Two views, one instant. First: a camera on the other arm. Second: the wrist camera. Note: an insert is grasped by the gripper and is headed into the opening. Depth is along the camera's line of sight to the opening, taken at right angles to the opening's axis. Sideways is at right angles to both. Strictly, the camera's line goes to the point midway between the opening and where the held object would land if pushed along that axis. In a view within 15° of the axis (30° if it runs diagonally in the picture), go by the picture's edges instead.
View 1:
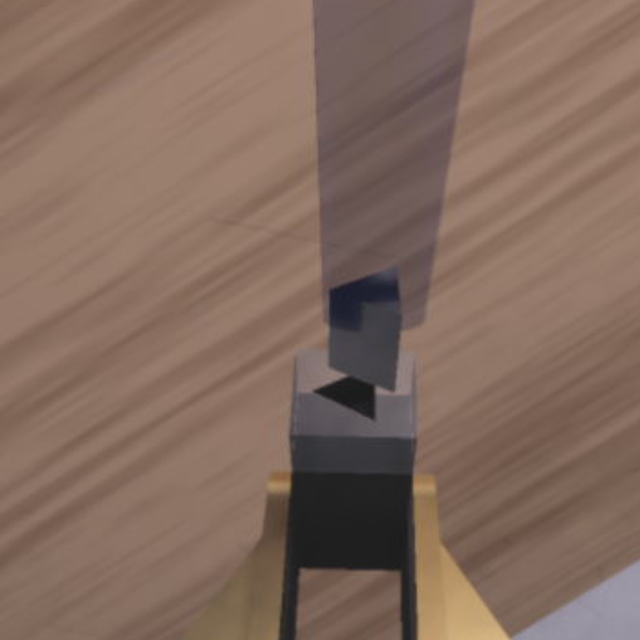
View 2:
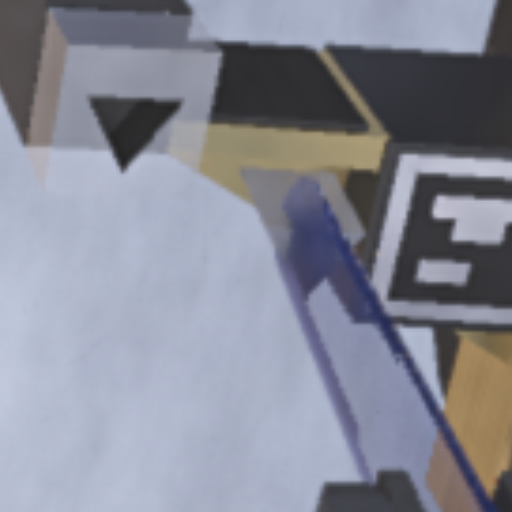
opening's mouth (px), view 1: (354, 391)
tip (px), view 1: (371, 368)
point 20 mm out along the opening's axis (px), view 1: (357, 227)
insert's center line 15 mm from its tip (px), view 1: (381, 208)
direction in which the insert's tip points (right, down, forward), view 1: [-0.03, 0.64, 0.76]
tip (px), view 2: (281, 192)
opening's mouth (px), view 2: (131, 123)
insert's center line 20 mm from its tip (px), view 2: (360, 362)
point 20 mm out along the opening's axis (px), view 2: (215, 276)
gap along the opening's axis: 11.2 mm
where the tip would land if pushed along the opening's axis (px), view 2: (230, 112)
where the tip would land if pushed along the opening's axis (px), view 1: (367, 448)
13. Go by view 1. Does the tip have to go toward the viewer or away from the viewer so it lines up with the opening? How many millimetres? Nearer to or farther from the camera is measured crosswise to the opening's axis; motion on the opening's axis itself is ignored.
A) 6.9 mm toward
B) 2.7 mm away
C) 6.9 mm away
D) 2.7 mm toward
C
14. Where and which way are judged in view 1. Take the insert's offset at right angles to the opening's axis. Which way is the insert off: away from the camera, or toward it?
toward
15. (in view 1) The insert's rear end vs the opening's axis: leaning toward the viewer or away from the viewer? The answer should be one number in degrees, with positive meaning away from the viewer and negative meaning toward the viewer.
6
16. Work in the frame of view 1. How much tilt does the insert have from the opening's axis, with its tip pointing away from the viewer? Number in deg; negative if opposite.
-6
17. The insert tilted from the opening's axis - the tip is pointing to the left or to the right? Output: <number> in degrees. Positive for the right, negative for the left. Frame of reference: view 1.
-1
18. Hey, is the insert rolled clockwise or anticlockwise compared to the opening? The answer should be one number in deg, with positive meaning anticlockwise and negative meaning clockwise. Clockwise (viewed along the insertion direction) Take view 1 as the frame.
3
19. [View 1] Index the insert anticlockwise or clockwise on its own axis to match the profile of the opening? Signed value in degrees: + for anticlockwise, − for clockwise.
-3
